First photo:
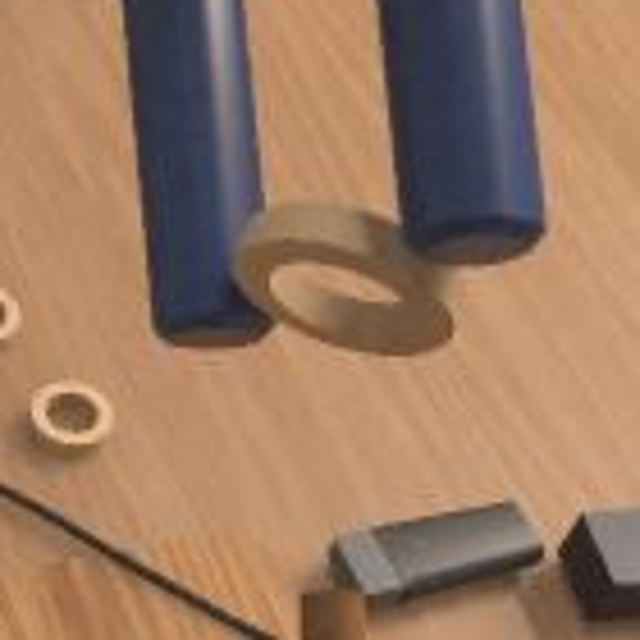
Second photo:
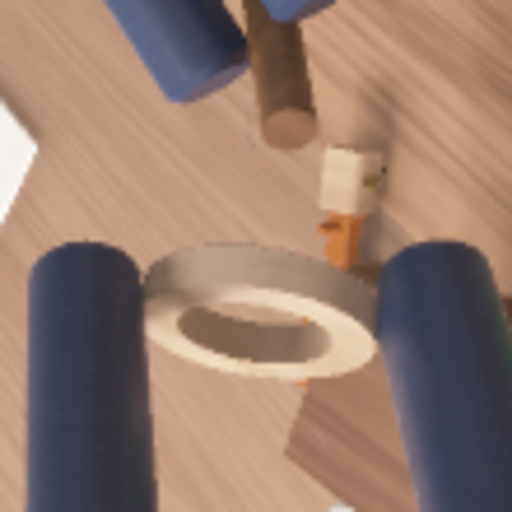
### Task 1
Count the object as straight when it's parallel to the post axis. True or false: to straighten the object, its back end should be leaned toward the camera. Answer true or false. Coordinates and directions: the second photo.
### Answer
true

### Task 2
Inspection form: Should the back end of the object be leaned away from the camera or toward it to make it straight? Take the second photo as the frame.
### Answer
The back end should be leaned 15° toward the camera.

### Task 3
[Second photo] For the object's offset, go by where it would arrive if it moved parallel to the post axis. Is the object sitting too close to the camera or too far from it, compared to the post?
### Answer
Too close

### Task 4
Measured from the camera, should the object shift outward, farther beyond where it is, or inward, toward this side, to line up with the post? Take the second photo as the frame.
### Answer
Outward

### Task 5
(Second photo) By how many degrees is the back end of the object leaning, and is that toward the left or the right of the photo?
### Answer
14°, toward the left.

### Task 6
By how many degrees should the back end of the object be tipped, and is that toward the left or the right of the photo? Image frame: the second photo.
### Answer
14°, toward the right.

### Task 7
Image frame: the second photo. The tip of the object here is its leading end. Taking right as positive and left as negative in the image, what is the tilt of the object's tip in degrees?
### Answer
14°

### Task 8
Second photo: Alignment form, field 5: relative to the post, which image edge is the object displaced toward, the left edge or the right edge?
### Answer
Left edge
